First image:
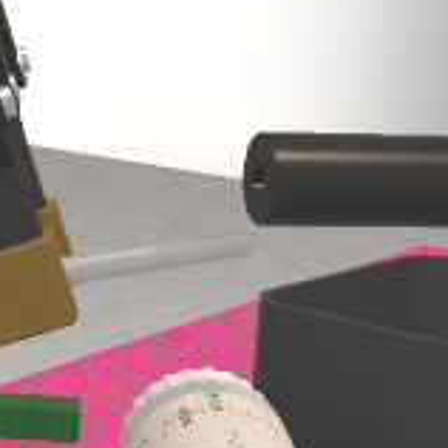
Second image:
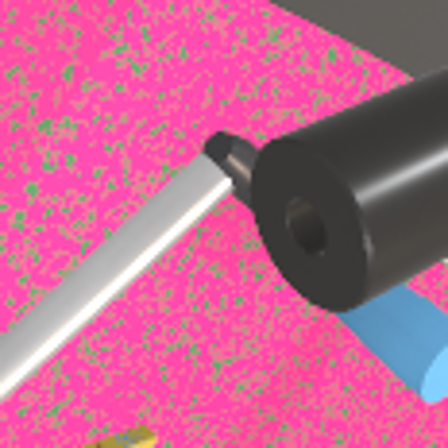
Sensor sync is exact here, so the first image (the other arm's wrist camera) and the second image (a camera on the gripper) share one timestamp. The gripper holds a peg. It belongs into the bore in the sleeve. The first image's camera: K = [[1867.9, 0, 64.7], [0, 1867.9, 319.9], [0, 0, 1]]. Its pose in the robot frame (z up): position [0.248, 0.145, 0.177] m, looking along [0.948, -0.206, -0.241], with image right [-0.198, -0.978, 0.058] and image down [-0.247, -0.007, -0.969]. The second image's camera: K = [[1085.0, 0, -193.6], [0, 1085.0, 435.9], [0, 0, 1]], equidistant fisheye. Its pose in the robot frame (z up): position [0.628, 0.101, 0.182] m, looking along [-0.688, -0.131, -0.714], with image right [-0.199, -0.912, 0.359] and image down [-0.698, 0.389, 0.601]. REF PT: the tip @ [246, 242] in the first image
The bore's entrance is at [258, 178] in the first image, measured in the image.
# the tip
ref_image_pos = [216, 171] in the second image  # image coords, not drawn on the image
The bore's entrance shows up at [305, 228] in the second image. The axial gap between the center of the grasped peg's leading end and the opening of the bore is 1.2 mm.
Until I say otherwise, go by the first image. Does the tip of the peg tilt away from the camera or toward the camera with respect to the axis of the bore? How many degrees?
away, 25°
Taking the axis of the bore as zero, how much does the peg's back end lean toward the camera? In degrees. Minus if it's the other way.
+25
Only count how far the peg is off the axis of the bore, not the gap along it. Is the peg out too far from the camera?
Yes
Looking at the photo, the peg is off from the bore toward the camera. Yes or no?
No
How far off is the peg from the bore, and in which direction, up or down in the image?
11.7 mm down
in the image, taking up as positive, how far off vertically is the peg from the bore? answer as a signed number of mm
-11.7 mm
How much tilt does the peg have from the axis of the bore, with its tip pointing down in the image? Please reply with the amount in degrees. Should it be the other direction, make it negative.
-6
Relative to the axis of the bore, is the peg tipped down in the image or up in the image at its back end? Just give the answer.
down
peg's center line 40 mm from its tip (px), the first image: [80, 268]
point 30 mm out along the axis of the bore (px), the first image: [99, 176]
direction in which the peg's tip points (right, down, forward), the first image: [0.76, -0.14, 0.63]
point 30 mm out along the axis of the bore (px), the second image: [30, 359]
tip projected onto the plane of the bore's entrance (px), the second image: [225, 167]
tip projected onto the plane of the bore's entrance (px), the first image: [252, 242]
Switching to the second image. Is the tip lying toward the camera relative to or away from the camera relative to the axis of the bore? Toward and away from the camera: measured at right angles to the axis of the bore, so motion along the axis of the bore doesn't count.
away
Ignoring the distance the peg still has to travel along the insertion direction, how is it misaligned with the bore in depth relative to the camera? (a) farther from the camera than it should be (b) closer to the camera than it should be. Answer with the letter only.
a
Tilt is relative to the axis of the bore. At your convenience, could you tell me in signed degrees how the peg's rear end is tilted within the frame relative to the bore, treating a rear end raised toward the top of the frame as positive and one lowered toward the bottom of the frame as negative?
-18°
